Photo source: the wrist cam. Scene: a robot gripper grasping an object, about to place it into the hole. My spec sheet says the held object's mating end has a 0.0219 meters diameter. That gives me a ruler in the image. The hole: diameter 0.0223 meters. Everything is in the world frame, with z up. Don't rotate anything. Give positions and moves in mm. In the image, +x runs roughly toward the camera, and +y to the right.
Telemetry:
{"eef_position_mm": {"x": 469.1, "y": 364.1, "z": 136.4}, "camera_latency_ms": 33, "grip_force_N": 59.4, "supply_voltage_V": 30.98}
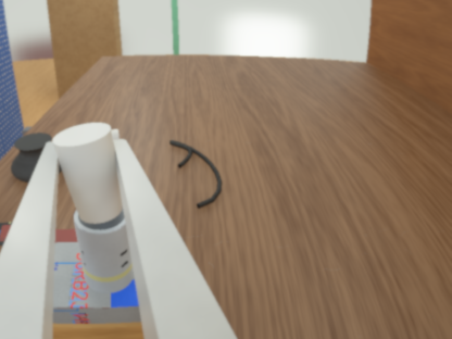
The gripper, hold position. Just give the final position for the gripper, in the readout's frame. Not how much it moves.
{"x": 469.1, "y": 364.1, "z": 136.4}
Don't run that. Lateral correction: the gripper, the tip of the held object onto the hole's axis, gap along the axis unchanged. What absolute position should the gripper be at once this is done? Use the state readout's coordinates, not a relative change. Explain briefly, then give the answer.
Now at {"x": 469.1, "y": 364.1, "z": 136.4}
Move by {"x": -7.6, "y": -0.4, "z": 0.0}
x: 469.1 - 7.6 = 461.5
y: 364.1 - 0.4 = 363.7
z: 136.4 + 0.0 = 136.4
So: {"x": 461.5, "y": 363.7, "z": 136.4}
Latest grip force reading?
59.4 N
